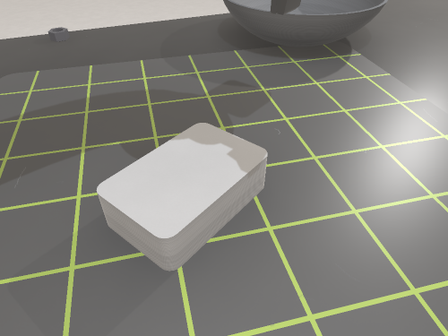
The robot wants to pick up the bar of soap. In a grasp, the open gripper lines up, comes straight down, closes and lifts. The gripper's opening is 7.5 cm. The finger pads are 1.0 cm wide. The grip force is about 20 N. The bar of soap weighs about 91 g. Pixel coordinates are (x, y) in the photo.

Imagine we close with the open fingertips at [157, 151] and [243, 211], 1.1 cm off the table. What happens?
It's held firmly, and lifts cleanly.
